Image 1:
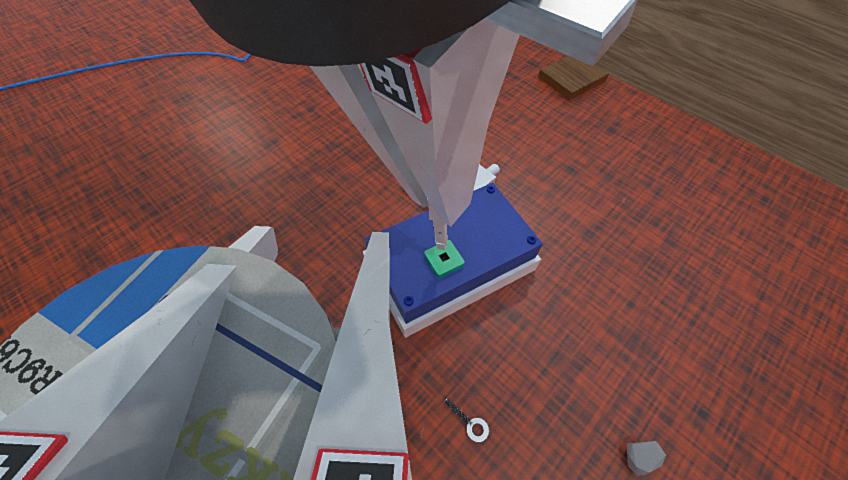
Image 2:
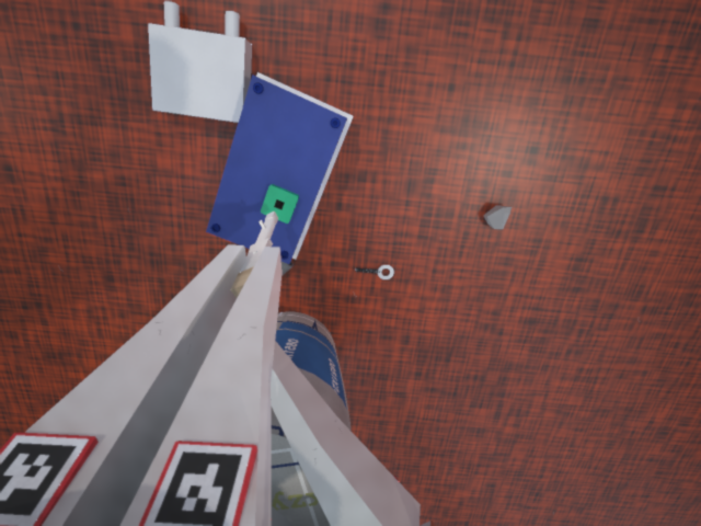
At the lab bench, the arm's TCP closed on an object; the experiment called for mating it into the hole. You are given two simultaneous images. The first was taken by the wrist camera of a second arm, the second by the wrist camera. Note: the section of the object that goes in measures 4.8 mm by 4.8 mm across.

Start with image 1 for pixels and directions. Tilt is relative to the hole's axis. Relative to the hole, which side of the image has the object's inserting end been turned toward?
Right
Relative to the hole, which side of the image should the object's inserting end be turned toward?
Left
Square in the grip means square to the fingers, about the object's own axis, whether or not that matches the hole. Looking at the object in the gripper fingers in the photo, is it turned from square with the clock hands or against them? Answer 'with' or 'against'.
against
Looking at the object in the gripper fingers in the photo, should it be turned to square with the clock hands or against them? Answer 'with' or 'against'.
with
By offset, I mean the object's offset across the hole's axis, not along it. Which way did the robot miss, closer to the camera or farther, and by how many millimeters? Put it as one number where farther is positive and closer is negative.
-2.2 mm
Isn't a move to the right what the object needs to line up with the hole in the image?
Yes
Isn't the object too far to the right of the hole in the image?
No
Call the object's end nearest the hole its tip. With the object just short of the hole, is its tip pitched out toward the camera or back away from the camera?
Back away from the camera
